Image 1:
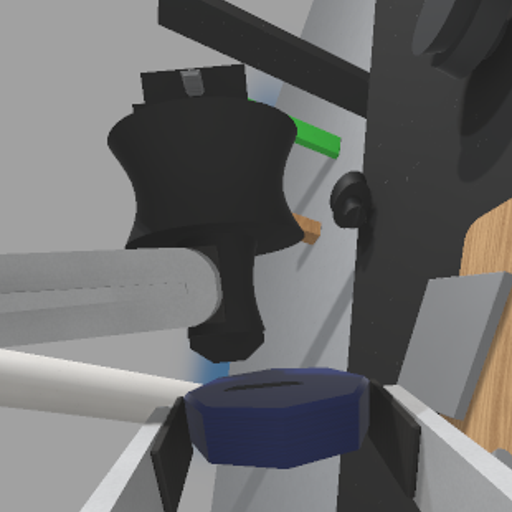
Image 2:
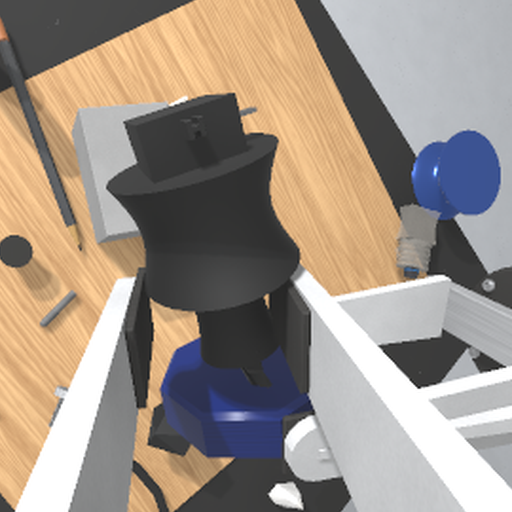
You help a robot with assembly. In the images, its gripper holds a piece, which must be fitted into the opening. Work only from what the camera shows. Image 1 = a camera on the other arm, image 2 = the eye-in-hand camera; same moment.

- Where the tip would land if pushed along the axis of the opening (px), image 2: (249, 387)
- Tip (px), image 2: (247, 365)
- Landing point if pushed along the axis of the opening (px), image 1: (232, 385)

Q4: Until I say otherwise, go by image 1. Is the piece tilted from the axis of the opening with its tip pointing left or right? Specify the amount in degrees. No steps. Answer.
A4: 0.1 degrees right
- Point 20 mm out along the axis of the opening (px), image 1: (257, 319)
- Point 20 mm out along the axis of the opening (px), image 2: (243, 313)
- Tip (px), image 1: (229, 361)
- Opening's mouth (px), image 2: (250, 367)

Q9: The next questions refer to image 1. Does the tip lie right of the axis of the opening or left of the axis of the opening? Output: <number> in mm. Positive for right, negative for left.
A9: -10

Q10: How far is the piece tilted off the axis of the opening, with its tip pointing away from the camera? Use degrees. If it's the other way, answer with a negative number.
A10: -7.7

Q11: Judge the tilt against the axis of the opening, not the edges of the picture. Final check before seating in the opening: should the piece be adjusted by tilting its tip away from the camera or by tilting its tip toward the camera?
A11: It should be adjusted by tilting its tip 7.7° away from the camera.
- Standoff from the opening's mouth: 8 mm

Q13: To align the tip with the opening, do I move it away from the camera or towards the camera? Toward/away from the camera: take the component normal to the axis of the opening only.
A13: Towards

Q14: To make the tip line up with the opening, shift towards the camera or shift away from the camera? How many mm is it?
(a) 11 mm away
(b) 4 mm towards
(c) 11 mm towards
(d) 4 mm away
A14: b
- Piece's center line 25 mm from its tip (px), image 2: (226, 294)
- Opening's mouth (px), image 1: (263, 385)
